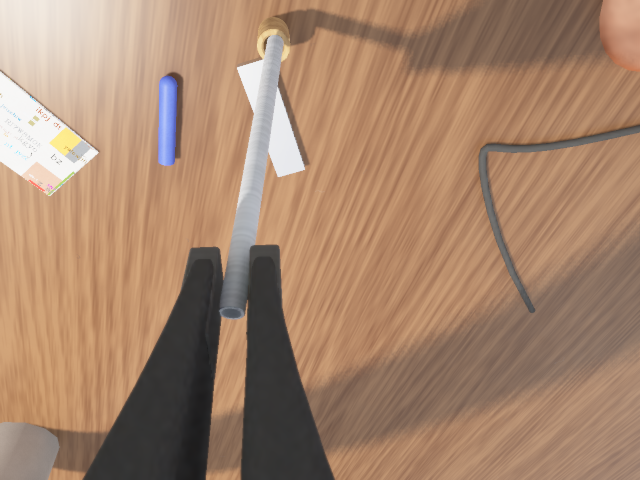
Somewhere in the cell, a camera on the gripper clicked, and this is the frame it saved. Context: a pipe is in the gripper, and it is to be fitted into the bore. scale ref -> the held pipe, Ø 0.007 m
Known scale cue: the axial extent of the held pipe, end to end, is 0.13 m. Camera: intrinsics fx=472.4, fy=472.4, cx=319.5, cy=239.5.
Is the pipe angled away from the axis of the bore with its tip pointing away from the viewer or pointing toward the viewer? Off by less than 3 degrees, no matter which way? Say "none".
toward
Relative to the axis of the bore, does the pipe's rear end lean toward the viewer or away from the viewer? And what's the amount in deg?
away, 15 degrees
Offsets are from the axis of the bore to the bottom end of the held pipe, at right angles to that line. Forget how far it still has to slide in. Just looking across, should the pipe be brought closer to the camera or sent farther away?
farther away
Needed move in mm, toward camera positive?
-3.5 mm
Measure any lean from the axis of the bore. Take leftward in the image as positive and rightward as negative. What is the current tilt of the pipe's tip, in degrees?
-6°
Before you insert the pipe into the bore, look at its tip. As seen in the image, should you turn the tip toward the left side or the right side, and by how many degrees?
The left side, 6 degrees
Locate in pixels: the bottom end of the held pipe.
(275, 42)
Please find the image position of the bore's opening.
(273, 46)
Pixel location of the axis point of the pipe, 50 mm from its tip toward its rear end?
(263, 117)
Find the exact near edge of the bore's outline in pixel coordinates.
(273, 35)
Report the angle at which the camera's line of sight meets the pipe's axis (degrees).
31 degrees
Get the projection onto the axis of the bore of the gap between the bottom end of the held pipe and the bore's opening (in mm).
6.2 mm
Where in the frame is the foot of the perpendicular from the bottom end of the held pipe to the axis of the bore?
(274, 51)
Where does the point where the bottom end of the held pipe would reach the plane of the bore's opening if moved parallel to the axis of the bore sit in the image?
(275, 38)
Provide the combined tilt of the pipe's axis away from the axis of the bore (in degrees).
16 degrees
